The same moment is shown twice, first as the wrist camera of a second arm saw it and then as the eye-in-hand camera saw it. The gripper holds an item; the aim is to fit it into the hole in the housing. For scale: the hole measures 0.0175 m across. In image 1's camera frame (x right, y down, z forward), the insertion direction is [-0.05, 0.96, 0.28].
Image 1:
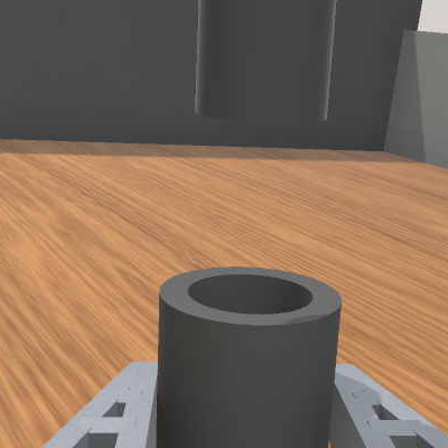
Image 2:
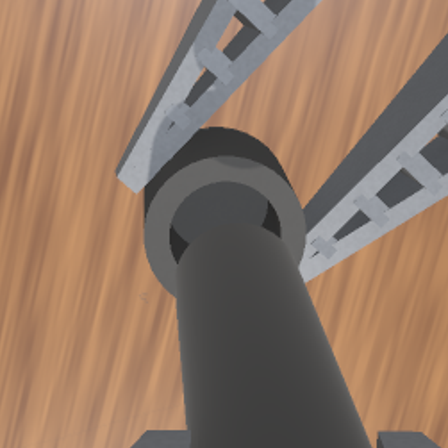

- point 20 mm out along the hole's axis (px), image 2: (234, 274)
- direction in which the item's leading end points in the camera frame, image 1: [-0.05, 0.96, 0.28]
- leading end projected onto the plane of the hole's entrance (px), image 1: (250, 292)
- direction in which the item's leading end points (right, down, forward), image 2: [-0.11, -0.31, 0.95]
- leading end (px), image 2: (237, 283)
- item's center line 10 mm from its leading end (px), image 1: (265, 35)
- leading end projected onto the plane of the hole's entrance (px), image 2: (225, 235)
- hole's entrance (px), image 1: (250, 292)
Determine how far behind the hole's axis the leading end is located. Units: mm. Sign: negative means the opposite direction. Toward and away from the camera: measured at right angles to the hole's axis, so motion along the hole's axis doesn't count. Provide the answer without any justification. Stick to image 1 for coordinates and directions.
-0.1
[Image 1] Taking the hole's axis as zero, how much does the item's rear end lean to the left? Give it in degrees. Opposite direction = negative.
0
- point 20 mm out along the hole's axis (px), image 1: (258, 149)
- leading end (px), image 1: (260, 115)
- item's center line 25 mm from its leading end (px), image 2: (252, 346)
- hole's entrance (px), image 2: (225, 236)
